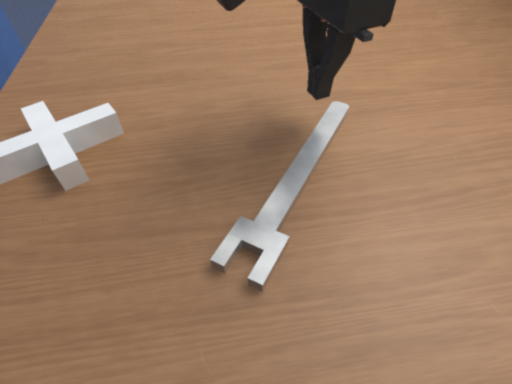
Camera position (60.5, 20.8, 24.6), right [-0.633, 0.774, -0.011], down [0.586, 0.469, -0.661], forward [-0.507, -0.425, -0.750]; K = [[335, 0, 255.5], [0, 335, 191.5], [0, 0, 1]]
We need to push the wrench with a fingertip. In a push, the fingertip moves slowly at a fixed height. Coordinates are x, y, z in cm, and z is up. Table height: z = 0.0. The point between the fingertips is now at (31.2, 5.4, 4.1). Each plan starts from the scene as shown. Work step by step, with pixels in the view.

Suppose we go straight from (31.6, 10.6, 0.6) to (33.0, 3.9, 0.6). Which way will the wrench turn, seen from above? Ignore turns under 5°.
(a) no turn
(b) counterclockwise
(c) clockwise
Center of mass: (295, 180)
Path: (352, 139) to (295, 122)
Looking along the push, its line passes 8.6 cm right of the center of mass.
Pushing on the right turns it counterclockwise.
Answer: b

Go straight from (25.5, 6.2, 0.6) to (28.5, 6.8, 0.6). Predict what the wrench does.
Center of mass: (295, 180)
Path: (344, 100) to (336, 113)
The line of the push goes through the center of mass.
That leaves almost no lever to turn it.
Answer: It slides along with almost no turn.

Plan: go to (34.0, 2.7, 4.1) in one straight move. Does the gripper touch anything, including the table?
Path of the gripper's tip: (318, 93) to (283, 96)
Height above the table: 4.1 cm to 4.1 cm
Nothing is in the way.
Answer: No.
